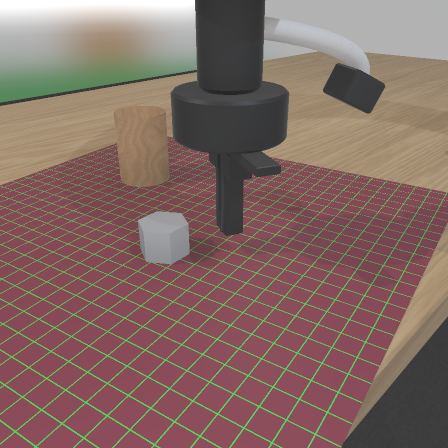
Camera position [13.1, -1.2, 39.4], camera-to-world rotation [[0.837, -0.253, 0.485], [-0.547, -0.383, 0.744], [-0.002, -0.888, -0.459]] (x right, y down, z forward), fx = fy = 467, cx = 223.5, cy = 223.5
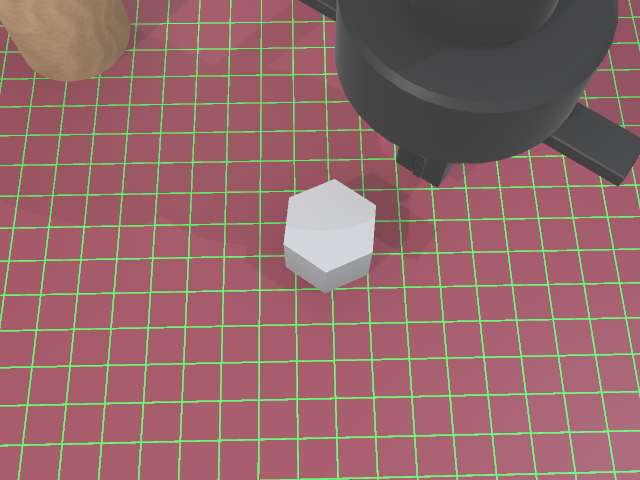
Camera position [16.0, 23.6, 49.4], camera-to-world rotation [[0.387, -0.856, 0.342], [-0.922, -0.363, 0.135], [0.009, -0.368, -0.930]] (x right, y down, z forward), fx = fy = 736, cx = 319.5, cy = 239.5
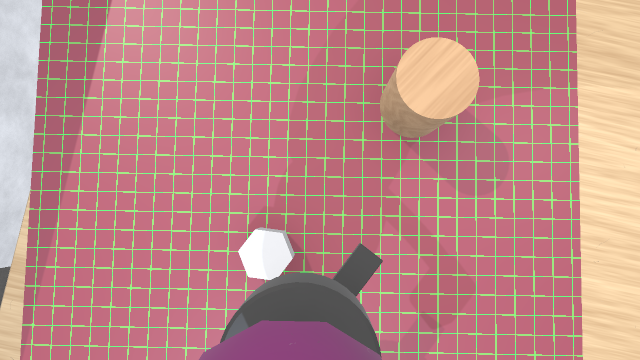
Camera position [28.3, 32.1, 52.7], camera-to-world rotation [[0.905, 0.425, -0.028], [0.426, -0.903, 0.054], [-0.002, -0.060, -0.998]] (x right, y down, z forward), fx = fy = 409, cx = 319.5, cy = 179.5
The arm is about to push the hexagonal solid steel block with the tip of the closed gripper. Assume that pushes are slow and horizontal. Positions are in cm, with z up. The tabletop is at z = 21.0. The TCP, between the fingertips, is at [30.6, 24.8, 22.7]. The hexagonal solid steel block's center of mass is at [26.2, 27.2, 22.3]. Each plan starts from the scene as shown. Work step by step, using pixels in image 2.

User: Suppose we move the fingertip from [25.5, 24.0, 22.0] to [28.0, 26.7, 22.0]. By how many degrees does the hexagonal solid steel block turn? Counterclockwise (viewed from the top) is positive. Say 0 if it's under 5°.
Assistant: Center of mass: [329, 237]
Path: [398, 285] to [357, 206]
Looking along the push, its line passes 1.6 cm right of the center of mass.
Pushing on the right turns it counterclockwise.
Answer: 59

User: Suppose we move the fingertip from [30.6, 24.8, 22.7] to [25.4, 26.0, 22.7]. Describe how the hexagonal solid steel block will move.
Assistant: Center of mass: [329, 237]
Path: [425, 163] to [351, 263]
Looking along the push, its line passes 1.4 cm left of the center of mass.
Pushing on the left turns it clockwise.
Answer: It slides, and turns clockwise by about 40° (seen from above).
